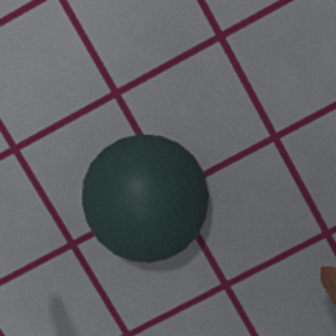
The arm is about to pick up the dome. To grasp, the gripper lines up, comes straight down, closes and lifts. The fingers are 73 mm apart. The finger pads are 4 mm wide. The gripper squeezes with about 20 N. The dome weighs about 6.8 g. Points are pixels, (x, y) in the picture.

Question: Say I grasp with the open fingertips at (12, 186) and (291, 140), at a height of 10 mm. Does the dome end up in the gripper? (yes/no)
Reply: no
